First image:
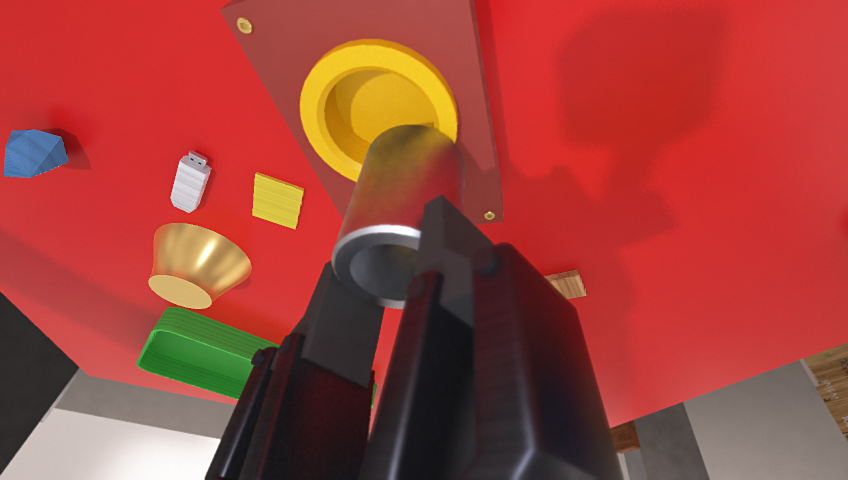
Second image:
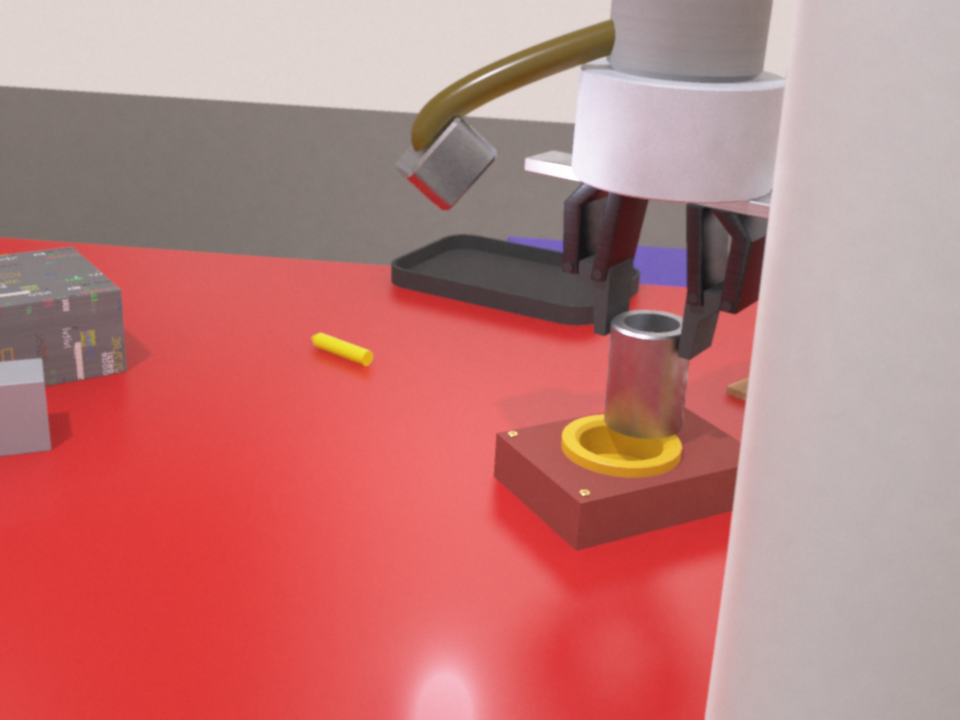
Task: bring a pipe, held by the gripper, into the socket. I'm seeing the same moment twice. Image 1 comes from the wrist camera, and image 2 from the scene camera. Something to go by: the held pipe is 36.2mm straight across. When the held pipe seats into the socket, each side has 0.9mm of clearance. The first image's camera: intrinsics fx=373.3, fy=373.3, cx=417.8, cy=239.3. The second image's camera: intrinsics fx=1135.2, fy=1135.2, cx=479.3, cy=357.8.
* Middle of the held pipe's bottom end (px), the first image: [414, 169]
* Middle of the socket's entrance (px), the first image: [378, 128]
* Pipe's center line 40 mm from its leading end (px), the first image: [399, 251]
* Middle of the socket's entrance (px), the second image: [621, 439]
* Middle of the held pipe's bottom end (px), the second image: [643, 421]
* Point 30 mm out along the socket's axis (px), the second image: [628, 377]
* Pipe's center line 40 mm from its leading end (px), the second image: [650, 340]
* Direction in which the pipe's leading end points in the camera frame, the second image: [-0.03, 0.93, 0.37]
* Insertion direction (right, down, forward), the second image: [-0.05, 0.93, 0.38]
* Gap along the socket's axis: 1.9 mm
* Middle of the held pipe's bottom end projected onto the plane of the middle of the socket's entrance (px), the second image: [642, 425]
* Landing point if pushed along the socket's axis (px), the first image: [415, 166]
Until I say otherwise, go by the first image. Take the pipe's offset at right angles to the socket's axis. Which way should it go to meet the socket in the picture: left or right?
Left
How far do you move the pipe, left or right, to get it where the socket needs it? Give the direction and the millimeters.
16.0 mm left
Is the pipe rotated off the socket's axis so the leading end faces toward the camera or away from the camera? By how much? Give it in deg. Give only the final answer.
Away, 1 degree
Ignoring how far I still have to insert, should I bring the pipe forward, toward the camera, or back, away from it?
I should bring it forward.
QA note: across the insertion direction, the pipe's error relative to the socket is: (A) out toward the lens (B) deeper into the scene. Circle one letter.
B
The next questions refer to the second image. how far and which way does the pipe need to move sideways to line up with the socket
8.7 mm left
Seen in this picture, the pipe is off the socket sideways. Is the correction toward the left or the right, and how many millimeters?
Toward the left, 8.7 mm
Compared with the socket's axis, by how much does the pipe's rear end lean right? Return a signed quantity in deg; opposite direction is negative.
-1
